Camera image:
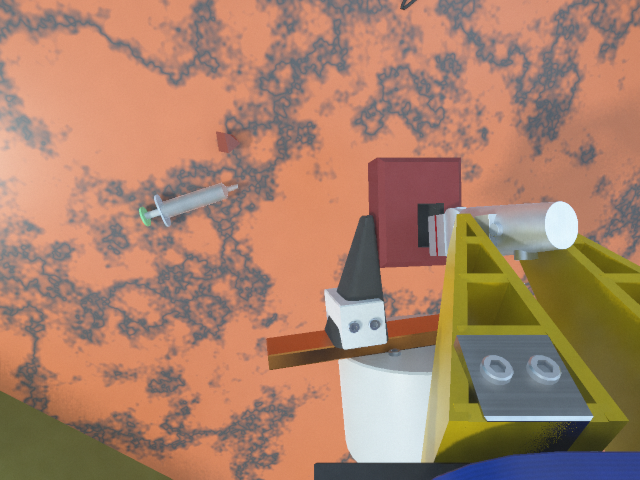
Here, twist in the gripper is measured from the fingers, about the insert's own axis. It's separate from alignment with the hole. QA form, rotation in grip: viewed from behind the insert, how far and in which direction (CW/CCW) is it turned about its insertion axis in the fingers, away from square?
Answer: 2.4° CCW
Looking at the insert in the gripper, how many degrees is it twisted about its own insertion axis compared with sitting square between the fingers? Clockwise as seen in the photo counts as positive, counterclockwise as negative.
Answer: -2.4°
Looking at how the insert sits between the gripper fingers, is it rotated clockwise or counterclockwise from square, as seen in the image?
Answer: Counterclockwise
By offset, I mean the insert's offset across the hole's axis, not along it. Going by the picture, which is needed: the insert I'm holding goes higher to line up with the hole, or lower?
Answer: higher
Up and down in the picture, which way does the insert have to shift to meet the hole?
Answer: Up
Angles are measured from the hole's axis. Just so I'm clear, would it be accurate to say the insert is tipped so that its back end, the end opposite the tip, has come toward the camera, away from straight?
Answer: No
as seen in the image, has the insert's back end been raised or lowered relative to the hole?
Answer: it's been raised.
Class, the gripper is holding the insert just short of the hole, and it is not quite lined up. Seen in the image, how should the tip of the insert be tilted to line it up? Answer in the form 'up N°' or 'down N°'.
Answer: up 3.2°
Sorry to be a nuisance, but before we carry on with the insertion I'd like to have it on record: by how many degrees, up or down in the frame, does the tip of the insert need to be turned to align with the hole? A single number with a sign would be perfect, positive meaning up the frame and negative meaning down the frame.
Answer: +3.2°
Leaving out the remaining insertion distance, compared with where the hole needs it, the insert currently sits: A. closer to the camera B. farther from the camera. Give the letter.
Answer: B
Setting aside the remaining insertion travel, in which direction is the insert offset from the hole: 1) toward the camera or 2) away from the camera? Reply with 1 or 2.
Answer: 2
